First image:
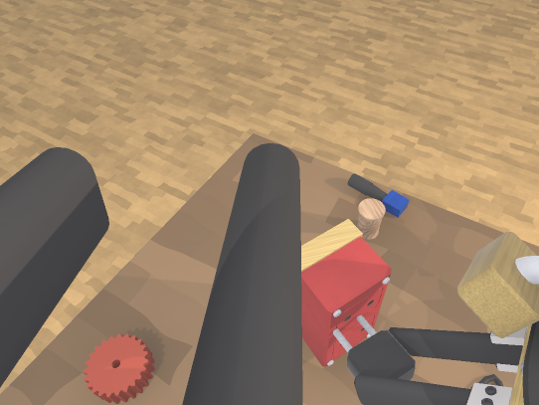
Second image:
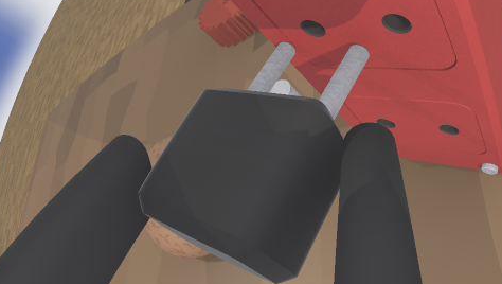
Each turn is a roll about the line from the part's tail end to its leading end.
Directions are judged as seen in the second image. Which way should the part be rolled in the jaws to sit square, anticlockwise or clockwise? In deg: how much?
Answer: Clockwise, 18°
